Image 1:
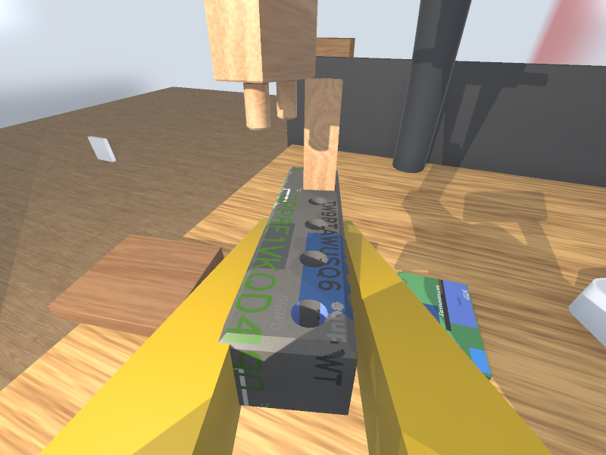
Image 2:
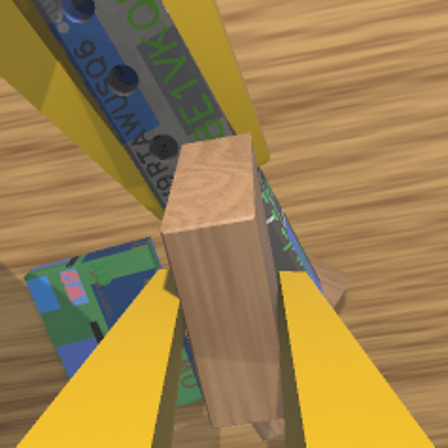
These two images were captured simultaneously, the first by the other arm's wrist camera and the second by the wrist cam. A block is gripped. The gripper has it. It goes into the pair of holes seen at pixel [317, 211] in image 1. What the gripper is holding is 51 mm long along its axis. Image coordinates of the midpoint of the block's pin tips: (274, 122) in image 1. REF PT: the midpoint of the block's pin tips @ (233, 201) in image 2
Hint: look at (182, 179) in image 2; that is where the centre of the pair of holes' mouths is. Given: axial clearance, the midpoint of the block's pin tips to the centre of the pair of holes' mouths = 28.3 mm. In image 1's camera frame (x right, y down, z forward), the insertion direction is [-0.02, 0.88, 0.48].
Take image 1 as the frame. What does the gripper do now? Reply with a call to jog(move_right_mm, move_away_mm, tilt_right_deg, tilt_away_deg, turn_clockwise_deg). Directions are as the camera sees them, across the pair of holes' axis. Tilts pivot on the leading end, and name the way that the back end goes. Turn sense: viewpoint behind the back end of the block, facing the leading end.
jog(13.7, -1.6, 0, 2, -17)

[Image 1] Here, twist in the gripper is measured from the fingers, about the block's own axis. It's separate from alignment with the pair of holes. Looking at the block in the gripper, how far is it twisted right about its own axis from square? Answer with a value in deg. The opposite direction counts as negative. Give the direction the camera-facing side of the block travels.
11.6
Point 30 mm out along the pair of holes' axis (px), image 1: (321, 117)
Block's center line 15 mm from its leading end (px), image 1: (272, 63)
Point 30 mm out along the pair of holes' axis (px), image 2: (174, 232)
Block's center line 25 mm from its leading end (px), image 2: (232, 253)
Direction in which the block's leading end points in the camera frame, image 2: [0.00, -0.47, 0.88]
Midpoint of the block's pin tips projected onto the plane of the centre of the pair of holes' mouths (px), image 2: (232, 156)
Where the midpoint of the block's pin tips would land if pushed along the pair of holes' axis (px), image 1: (277, 209)

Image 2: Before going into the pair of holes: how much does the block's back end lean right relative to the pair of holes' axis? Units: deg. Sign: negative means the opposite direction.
-1.4

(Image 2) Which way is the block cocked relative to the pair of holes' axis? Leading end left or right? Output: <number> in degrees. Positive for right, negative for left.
1.4
